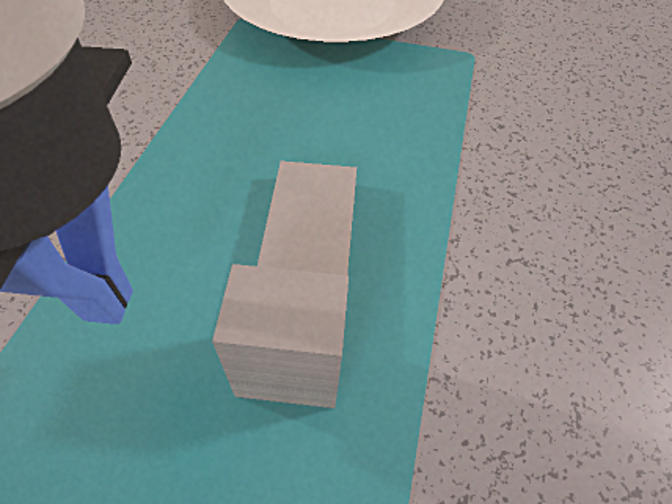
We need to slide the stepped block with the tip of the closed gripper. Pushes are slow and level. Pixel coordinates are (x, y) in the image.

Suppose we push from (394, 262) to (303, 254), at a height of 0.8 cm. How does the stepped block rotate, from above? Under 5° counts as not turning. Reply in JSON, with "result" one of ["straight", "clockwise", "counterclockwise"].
{"result": "counterclockwise"}
